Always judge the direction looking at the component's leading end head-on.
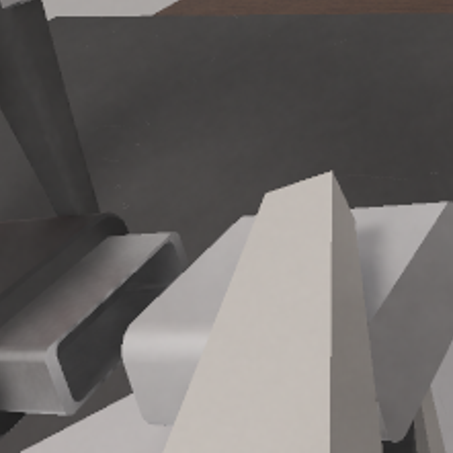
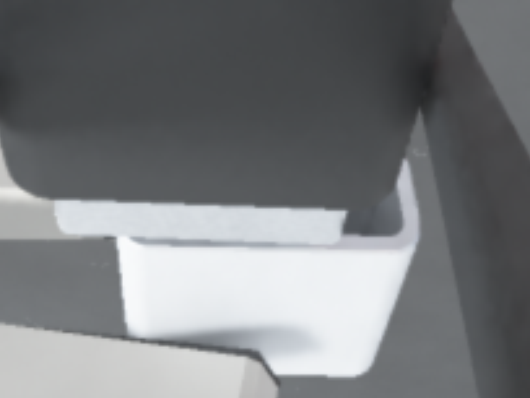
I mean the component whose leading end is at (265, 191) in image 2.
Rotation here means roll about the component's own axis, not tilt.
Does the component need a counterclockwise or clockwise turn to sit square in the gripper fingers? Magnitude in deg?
Clockwise, 13°
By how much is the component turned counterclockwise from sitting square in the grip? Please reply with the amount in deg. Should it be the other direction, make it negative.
13
